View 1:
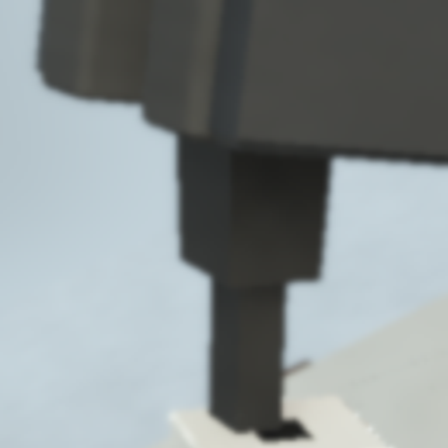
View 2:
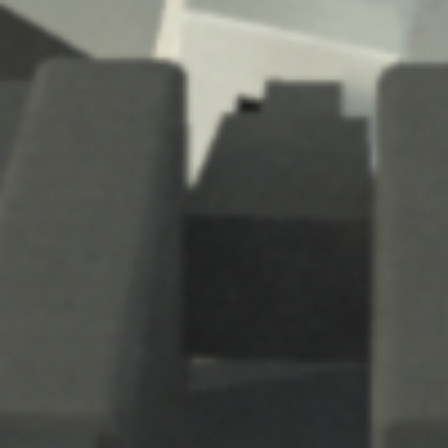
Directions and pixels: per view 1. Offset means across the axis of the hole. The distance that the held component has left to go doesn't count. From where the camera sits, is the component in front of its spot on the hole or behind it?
behind
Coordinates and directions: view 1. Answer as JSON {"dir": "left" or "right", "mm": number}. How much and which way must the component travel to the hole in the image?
{"dir": "right", "mm": 2.9}
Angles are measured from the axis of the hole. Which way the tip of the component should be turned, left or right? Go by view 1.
It should be turned to the right.
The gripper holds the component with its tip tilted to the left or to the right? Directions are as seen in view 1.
The tip is tilted to the left.
